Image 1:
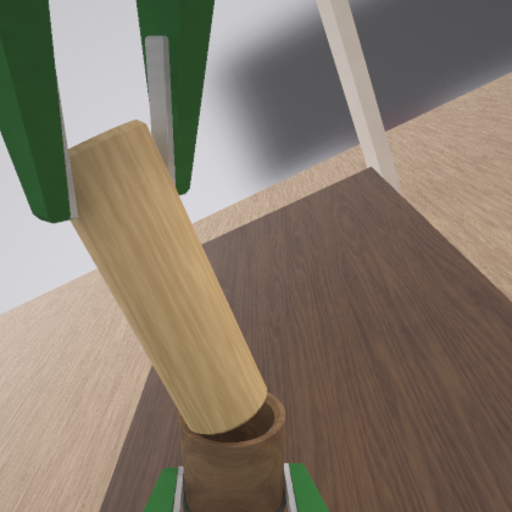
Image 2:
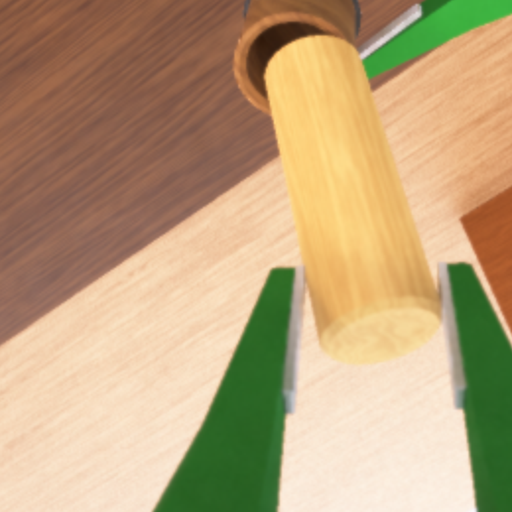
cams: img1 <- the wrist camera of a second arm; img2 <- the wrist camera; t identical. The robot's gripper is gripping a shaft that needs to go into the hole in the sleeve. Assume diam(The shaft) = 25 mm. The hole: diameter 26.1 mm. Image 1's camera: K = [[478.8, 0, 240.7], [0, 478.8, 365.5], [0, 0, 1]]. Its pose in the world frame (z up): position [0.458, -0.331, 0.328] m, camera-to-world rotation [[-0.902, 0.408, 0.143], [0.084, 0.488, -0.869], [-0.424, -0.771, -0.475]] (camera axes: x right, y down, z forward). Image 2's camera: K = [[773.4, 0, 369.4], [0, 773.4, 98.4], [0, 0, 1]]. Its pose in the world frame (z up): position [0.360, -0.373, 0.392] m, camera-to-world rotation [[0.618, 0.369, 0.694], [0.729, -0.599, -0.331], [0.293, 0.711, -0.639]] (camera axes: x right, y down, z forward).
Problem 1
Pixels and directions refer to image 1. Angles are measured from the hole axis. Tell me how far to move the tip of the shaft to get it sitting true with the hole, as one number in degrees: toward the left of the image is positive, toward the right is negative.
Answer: 21.5°
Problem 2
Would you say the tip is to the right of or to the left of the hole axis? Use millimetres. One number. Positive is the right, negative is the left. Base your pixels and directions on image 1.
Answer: -1.0
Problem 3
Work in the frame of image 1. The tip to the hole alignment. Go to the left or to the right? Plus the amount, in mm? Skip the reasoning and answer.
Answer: Right, 1.0 mm
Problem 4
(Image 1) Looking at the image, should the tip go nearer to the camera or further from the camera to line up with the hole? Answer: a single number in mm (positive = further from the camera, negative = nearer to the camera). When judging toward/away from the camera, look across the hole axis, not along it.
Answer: 5.9
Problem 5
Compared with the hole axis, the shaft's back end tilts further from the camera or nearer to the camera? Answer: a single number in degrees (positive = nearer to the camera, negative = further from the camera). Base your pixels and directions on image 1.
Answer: -1.6
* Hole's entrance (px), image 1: [231, 412]
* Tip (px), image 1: [228, 408]
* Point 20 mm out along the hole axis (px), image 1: [229, 354]
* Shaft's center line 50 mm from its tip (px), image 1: [146, 248]
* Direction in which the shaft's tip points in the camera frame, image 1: [0.38, 0.81, 0.44]
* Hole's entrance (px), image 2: [294, 69]
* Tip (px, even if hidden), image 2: [312, 68]
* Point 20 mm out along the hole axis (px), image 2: [288, 107]
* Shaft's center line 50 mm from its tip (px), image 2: [355, 229]
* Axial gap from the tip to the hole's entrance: 5.5 mm
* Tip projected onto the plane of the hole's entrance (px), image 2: [313, 58]
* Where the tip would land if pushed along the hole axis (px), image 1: [228, 424]
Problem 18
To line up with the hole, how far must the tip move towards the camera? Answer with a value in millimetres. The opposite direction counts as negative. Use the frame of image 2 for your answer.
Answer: -3.9
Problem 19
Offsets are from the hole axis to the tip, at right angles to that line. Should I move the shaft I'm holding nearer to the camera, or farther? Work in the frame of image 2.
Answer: I should move it farther.
